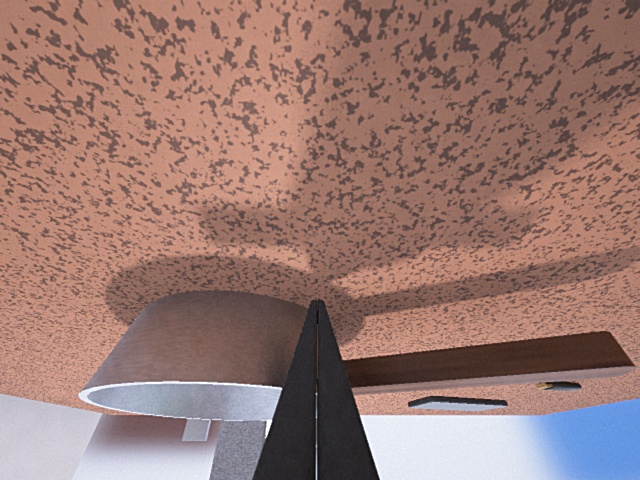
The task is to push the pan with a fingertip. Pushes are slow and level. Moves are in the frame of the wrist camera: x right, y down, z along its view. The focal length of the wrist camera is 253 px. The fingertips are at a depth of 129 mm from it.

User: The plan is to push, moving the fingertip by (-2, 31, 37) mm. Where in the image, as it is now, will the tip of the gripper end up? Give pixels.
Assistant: (315, 336)

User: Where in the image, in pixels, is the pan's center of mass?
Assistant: (248, 356)

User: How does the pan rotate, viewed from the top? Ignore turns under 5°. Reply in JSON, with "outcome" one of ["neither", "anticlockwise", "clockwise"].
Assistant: {"outcome": "clockwise"}
